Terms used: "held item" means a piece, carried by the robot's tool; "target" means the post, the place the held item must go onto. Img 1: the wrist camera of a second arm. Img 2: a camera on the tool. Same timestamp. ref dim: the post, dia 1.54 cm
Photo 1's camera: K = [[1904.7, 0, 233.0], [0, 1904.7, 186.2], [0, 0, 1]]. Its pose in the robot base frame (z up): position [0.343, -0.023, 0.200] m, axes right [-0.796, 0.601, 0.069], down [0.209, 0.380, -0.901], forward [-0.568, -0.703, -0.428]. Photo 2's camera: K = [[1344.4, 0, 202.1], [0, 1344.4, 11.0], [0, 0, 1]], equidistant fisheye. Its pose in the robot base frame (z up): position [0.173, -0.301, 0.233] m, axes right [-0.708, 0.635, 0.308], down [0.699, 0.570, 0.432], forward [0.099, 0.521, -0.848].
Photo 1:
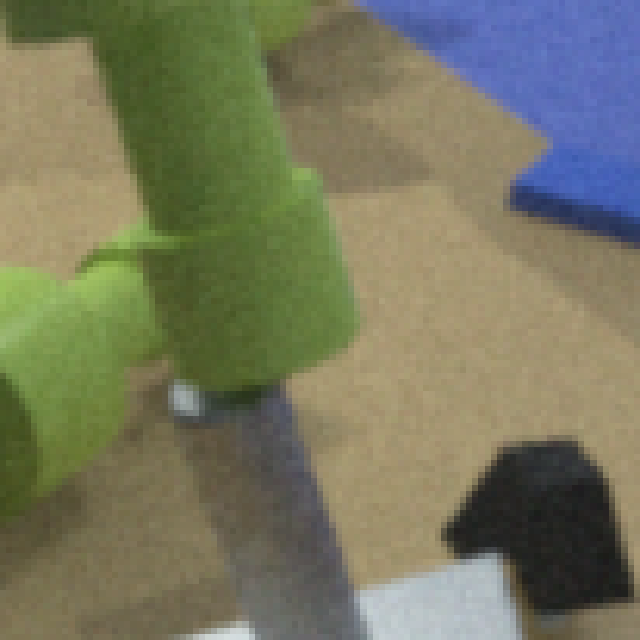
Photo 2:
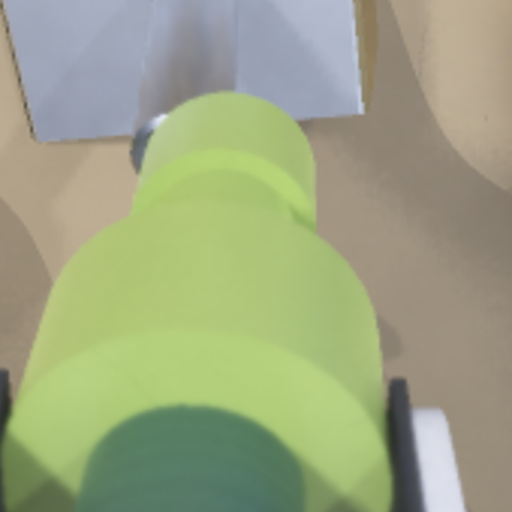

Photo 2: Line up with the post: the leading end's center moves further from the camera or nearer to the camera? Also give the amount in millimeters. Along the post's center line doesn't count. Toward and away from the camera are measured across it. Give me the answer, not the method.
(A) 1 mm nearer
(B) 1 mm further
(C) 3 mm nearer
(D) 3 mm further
B
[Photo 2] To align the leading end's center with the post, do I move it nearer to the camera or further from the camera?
Further
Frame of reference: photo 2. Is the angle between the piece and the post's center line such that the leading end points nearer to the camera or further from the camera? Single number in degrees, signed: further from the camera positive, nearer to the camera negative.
11
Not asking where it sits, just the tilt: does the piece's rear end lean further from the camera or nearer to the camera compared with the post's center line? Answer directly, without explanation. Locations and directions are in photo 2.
Nearer
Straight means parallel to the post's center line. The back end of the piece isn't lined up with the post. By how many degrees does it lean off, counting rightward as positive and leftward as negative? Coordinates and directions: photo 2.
-2°
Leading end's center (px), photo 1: (268, 348)
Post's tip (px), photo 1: (221, 383)
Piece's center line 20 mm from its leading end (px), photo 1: (223, 203)
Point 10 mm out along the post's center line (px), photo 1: (198, 319)
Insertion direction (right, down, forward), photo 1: [0.29, 0.86, 0.43]
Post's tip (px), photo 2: (180, 159)
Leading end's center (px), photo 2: (229, 170)
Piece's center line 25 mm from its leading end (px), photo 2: (220, 253)
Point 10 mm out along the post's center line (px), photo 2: (176, 201)
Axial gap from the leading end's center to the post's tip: 3 mm
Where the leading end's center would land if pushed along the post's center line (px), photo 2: (229, 157)
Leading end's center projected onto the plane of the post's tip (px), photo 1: (275, 369)
